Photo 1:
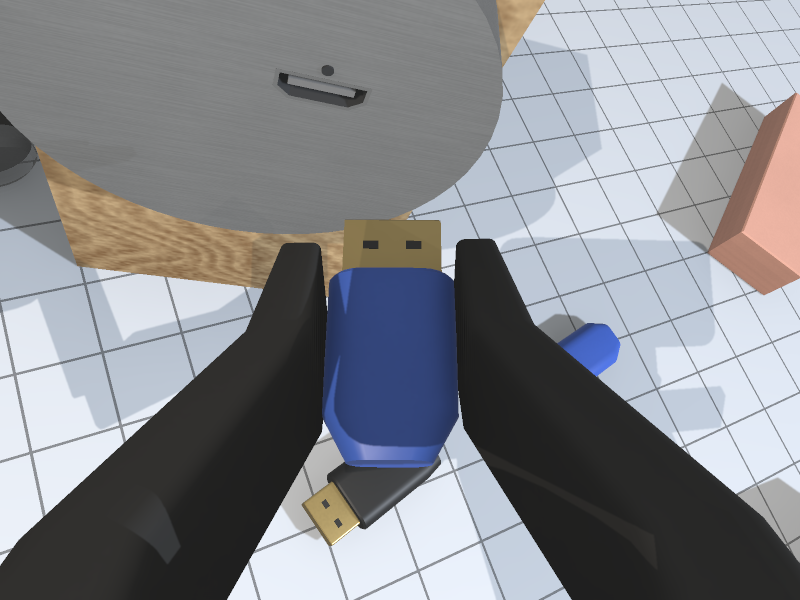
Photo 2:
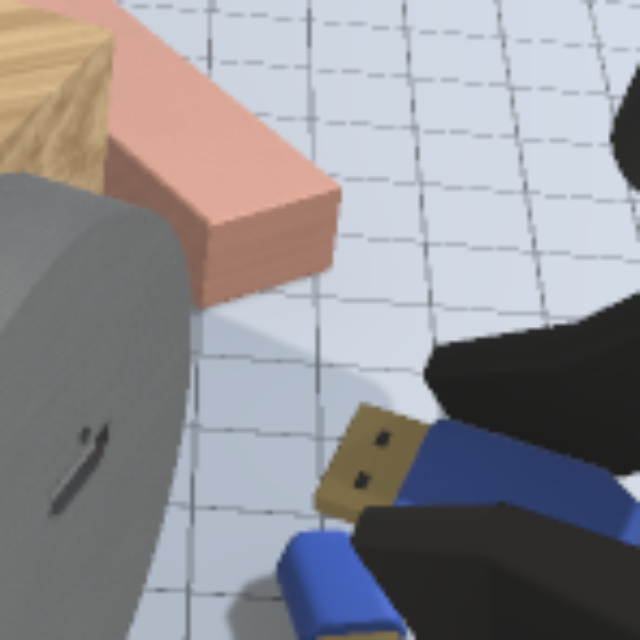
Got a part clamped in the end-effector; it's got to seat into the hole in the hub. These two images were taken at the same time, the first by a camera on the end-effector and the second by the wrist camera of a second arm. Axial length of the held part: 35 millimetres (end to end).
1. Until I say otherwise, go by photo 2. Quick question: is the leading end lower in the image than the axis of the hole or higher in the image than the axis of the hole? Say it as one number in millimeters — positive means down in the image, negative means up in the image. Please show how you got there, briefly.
Leading end at x=336, y=460, hole at x=80, y=472
Gap along the axis ≈ 25.8 mm
Pushed straight in, it lands at x=125, y=391
Its miss has a component of 91.3 px up in the image
Scale that way ≈ 9.01 px/mm
Offset = 91.3 / 9.01 = 10.1 mm
Final answer: -10.1
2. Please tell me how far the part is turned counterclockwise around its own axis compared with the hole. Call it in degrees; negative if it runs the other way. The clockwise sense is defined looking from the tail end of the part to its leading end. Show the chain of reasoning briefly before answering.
Across its leading end, its midline runs from x=312, y=508 to x=360, y=413
Matched to the hole, that would run from x=313, y=494 to x=358, y=426
So it's rolled about 17° counterclockwise
Final answer: 17
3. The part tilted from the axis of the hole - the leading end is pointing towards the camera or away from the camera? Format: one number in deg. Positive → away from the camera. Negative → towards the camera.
0
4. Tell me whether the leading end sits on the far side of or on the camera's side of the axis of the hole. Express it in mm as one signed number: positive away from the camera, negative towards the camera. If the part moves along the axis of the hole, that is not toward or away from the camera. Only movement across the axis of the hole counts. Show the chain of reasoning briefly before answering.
Photo 2: leading end at x=336, y=460, hole at x=80, y=472
Photo 1: leading end at x=392, y=226, hole at x=321, y=91
Let g be the gap along the axis, d the offset away from photo 2's camera, and s the offset downward in photo 2
s ≈ -10.1 mm
In photo 2 it looks 26.4 mm out along the axis: 0.95 g + 0.3 d + 0.01 s = 26.4
In photo 1 it looks 11.8 mm across the axis (right is positive): 0.67 d - 0.74 s = 11.8
Solving: g = 25.9 mm, d = 6.5 mm
Final answer: 6.5
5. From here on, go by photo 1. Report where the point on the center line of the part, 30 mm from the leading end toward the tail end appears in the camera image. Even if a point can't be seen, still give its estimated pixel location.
x=389, y=427
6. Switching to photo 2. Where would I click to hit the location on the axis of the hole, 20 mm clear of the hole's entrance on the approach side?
x=246, y=528
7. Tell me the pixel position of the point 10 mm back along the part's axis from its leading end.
x=420, y=488
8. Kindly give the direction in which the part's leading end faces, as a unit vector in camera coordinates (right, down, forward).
[-0.93, -0.28, 0.25]
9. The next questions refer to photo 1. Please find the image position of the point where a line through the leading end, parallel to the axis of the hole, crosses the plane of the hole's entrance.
x=393, y=90
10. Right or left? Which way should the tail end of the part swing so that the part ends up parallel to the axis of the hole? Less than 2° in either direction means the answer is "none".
none
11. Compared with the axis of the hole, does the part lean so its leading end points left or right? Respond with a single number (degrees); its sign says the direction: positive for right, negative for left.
0
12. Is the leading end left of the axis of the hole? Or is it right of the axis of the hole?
Right
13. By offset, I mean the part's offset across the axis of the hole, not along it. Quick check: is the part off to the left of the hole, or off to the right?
It's off to the right.
